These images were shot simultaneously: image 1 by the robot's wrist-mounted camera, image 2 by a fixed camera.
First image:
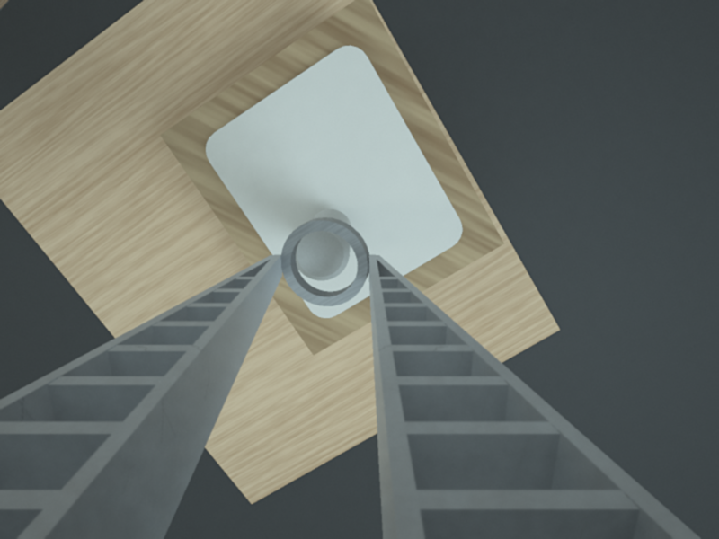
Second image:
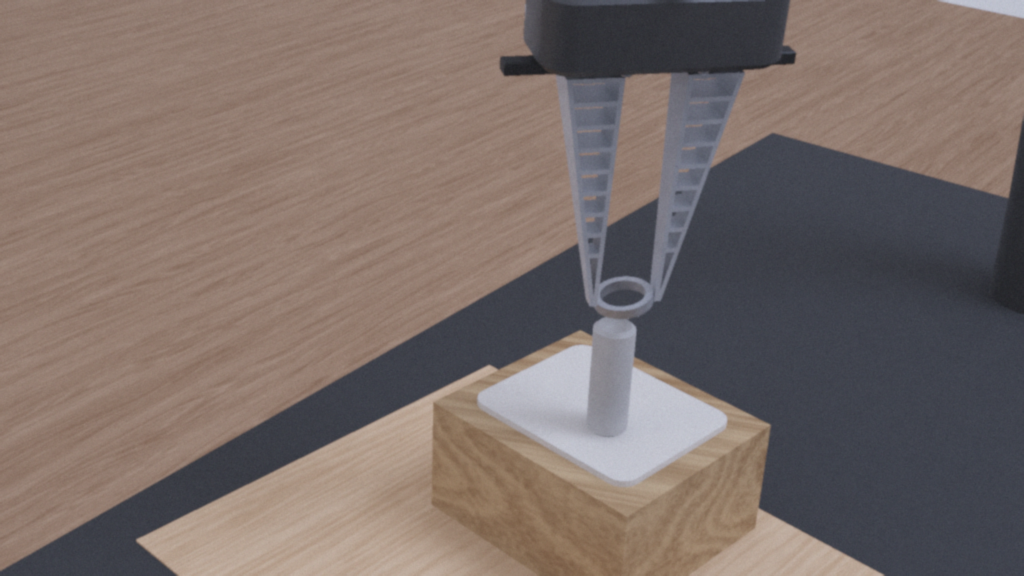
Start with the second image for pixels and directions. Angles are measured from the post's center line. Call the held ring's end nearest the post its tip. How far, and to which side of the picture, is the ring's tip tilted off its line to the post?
8° to the right
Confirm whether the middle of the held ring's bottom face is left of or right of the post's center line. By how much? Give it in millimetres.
3.1 mm right
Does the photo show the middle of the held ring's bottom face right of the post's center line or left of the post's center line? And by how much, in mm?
3.1 mm right
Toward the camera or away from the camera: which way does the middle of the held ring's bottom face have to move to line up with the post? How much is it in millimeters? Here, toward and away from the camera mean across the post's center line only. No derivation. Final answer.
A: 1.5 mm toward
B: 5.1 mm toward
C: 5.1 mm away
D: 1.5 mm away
A
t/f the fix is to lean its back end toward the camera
false
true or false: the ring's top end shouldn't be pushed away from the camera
false
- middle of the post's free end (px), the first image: (320, 254)
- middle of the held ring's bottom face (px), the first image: (327, 260)
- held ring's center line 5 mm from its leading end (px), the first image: (323, 264)
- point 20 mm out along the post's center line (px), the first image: (314, 266)
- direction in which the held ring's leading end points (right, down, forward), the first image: [0.17, -0.29, 0.94]
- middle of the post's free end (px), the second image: (615, 324)
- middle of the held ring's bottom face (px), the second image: (623, 302)
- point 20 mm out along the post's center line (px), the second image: (618, 288)
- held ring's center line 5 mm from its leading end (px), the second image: (622, 293)
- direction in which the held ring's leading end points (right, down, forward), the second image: [0.12, 0.83, 0.55]
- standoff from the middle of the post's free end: 11.8 mm
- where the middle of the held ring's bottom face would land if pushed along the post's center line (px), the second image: (621, 323)
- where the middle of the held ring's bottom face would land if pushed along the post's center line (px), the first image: (329, 253)
